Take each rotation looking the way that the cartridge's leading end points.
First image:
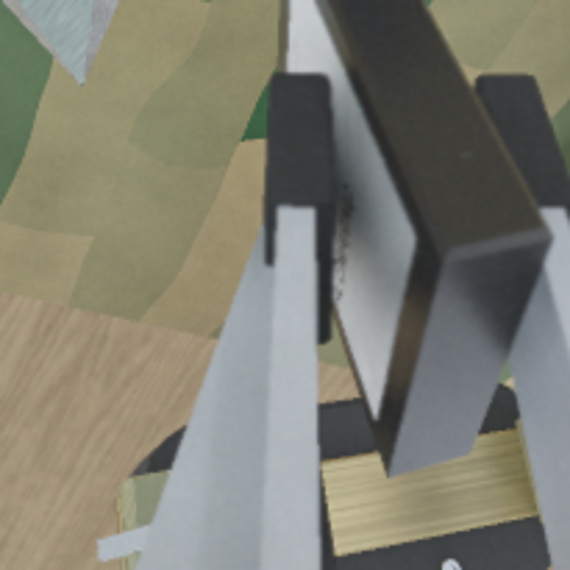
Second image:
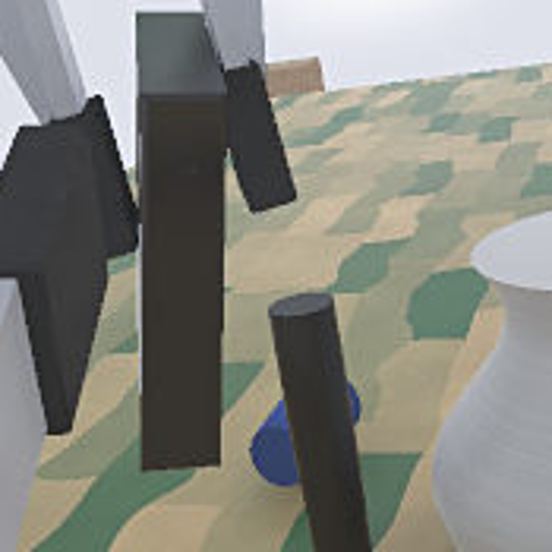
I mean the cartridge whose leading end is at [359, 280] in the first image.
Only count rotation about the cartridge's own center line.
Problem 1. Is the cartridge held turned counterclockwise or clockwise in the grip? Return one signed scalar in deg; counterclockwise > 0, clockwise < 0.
16

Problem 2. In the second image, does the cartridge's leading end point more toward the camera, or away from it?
Toward

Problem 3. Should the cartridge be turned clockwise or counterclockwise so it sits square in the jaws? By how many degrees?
Clockwise, 16°
